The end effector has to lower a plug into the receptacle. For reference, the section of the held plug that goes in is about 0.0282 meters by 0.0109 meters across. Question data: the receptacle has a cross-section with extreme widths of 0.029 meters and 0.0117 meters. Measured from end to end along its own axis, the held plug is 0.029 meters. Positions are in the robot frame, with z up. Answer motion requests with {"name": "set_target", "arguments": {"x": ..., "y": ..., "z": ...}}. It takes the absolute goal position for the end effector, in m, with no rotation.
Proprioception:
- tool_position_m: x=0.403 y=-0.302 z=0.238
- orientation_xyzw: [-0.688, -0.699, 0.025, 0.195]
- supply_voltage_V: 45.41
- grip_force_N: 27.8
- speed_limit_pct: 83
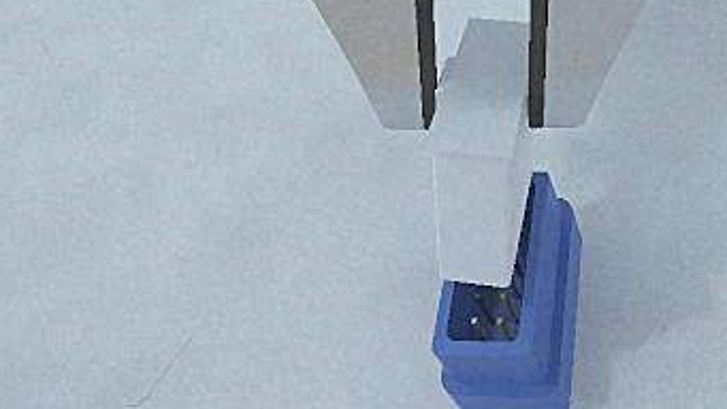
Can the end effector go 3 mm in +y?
{"name": "set_target", "arguments": {"x": 0.403, "y": -0.299, "z": 0.238}}
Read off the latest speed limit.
83%
